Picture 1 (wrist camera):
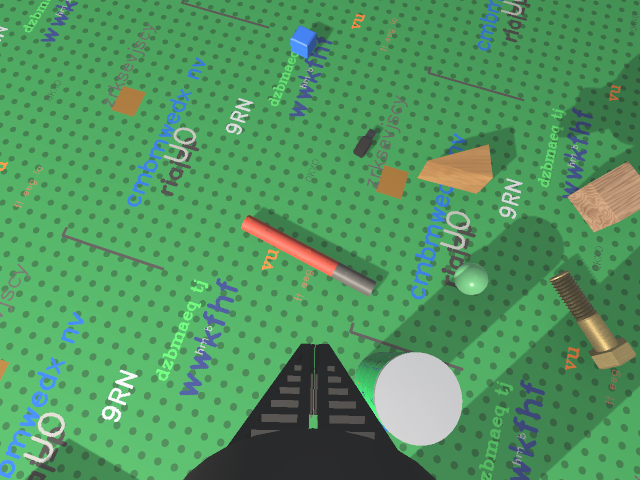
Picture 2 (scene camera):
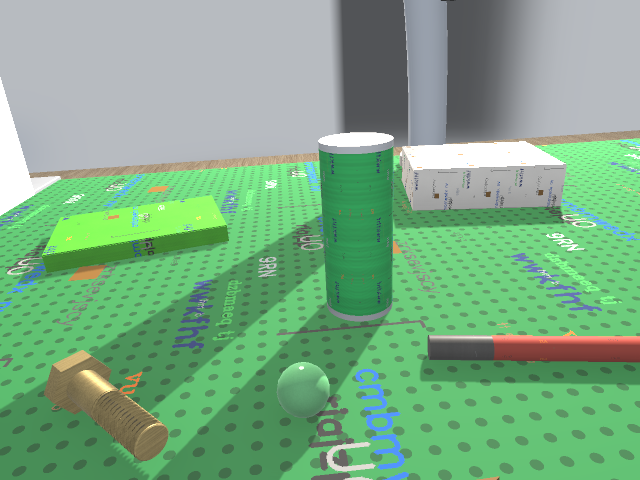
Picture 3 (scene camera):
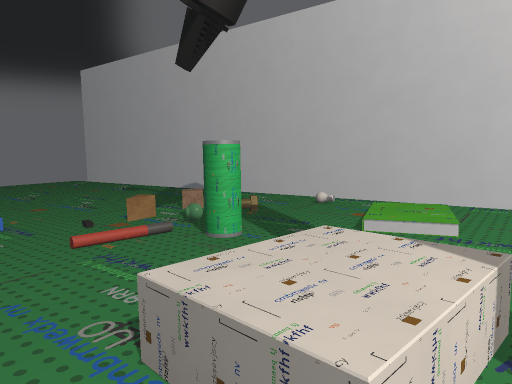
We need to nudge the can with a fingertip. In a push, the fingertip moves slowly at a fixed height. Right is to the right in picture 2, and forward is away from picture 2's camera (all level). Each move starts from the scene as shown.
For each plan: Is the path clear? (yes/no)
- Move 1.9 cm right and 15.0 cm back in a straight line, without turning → yes
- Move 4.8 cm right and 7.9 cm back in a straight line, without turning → yes
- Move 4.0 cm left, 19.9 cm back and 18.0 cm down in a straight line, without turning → yes
